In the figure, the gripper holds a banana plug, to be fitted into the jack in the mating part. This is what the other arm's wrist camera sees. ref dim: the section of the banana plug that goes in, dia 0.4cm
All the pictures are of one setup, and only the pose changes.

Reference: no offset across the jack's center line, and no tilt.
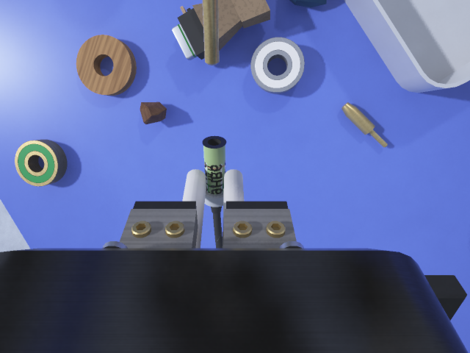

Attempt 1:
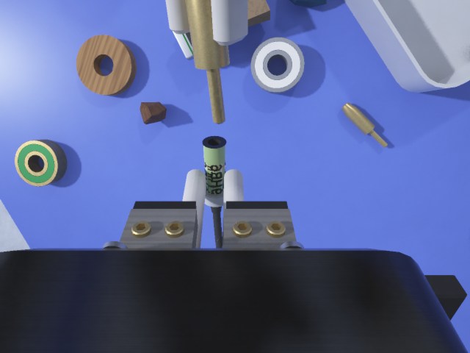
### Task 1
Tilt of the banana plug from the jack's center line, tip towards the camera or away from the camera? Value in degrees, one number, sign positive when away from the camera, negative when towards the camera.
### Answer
-5.2
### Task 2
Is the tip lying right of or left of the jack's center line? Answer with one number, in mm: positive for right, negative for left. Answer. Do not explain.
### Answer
2

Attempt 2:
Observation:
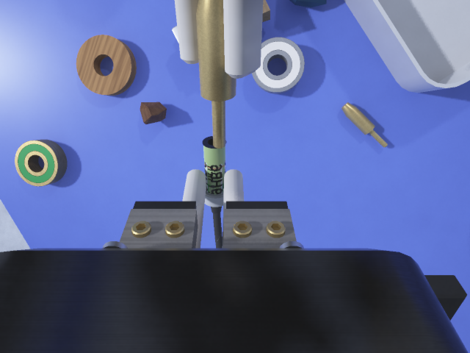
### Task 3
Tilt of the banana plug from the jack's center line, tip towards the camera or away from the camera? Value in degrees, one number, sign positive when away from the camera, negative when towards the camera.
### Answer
2.1
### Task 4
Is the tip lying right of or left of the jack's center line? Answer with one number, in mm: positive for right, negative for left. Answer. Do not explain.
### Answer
2

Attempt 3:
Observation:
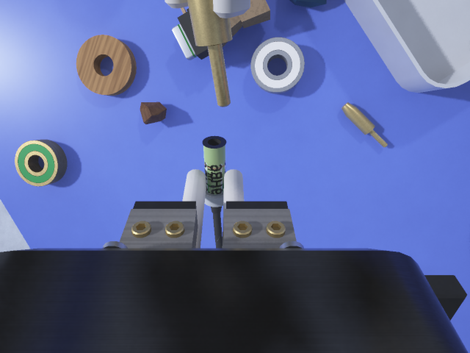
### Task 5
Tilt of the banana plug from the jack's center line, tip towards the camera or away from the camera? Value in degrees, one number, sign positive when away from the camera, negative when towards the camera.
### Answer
-7.1
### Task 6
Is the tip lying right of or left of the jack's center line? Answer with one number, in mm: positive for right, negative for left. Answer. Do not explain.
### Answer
3

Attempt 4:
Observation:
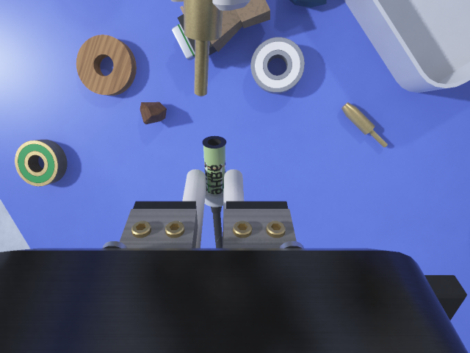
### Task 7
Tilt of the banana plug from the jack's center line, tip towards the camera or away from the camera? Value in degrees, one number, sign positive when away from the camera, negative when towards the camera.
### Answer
4.4
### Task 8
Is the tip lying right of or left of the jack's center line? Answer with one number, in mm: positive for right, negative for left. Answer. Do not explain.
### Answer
-4

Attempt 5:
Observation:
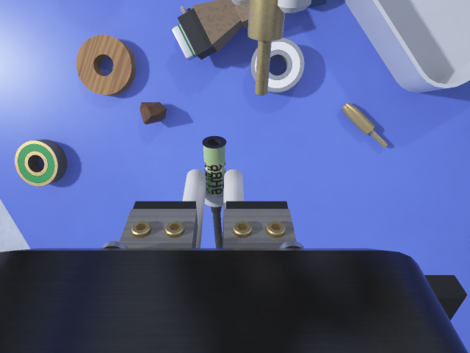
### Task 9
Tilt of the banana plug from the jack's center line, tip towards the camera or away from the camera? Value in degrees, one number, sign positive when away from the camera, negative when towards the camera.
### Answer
1.0
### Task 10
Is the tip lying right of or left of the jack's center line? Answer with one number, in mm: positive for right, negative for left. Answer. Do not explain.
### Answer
15

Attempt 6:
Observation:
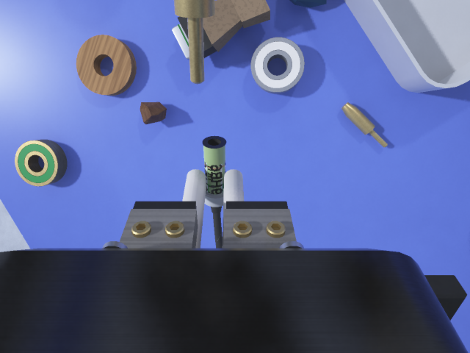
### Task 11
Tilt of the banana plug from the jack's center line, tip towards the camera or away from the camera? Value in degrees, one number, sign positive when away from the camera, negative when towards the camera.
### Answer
0.2
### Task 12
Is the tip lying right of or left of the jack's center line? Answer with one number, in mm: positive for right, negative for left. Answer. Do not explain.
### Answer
-4

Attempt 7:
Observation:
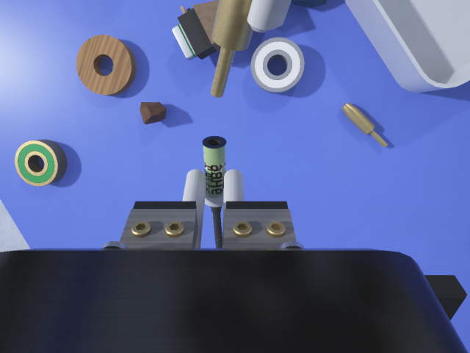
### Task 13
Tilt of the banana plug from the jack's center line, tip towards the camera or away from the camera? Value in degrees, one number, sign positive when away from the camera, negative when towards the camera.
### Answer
13.5
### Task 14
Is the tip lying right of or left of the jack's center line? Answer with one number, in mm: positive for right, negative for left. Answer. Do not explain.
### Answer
1
